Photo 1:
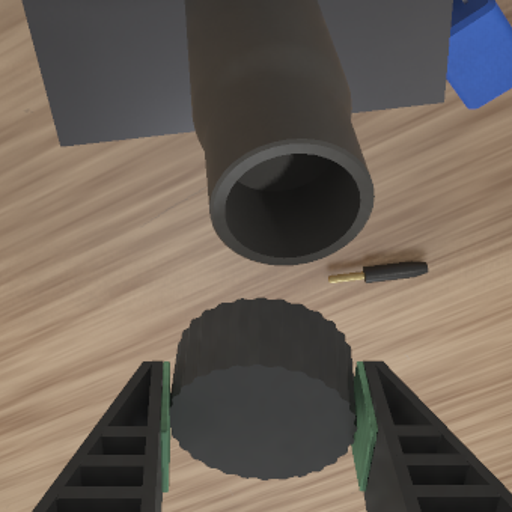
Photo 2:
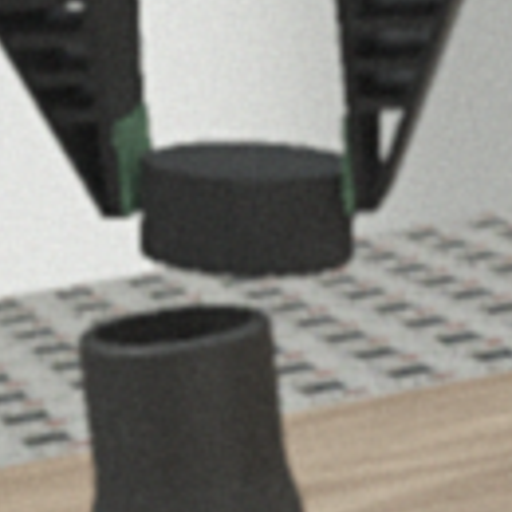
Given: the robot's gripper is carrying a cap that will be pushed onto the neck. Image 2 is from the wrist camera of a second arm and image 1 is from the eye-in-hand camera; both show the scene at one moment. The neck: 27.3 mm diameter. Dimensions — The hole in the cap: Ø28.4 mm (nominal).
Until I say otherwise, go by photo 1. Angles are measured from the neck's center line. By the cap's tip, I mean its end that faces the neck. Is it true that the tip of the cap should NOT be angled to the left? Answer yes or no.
no
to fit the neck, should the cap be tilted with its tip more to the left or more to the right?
left
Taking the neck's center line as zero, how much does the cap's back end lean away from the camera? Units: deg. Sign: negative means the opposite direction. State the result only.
-1.5
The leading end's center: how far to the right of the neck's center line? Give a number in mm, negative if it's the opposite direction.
-9
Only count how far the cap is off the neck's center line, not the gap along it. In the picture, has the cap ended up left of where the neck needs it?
Yes
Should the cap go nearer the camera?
Yes
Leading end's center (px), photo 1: (264, 358)
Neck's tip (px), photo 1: (292, 208)
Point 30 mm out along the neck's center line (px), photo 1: (323, 353)
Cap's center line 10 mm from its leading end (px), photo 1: (262, 403)
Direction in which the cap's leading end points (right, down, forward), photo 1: [0.09, -0.59, 0.80]
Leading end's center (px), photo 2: (245, 254)
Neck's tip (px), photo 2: (173, 325)
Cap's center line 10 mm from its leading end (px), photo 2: (248, 189)
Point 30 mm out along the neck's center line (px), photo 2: (148, 109)
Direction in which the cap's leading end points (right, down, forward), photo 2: [-0.03, 0.96, 0.27]
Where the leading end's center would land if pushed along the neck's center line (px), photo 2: (247, 270)
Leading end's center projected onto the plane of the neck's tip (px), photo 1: (262, 348)
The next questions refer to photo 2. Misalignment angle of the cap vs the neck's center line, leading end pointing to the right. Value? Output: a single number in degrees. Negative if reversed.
-7.9
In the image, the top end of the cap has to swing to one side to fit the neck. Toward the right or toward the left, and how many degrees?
Toward the left, 7.9°
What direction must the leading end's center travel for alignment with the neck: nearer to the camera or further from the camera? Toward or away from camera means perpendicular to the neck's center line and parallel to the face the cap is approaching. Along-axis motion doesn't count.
Nearer
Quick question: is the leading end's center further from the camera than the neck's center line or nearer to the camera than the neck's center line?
Further
